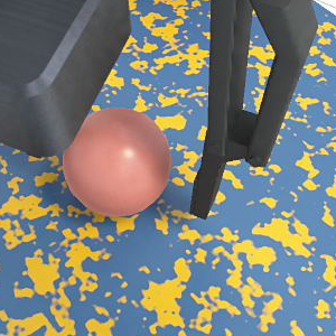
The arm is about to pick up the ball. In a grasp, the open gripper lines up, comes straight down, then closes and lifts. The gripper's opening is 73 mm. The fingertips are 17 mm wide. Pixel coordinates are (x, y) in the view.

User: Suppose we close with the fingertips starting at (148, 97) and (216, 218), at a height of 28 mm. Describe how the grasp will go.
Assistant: A finger catches its edge, and pushes it aside.
